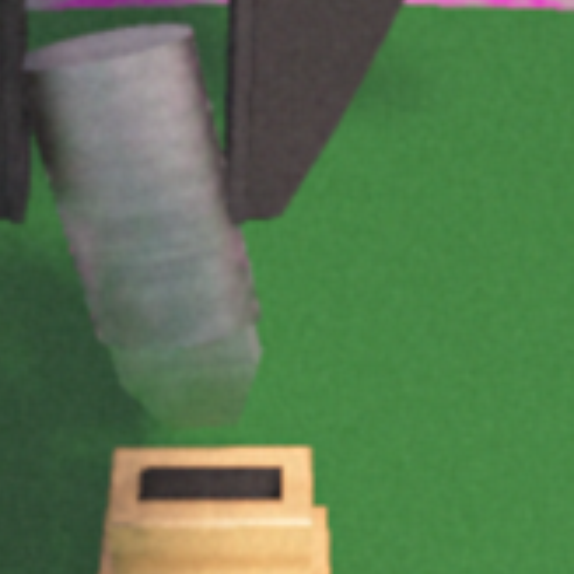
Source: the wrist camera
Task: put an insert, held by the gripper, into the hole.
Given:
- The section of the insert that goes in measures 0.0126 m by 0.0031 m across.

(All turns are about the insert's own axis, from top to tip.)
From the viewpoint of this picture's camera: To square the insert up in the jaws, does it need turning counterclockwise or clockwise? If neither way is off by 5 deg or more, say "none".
Counterclockwise
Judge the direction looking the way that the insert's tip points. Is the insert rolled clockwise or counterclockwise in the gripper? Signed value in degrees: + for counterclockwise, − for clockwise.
-12.3
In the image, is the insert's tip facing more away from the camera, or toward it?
Away
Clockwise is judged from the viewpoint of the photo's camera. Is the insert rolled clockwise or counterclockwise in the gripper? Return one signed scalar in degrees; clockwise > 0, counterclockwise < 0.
12.3
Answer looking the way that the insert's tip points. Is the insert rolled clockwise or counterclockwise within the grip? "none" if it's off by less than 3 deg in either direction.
Clockwise
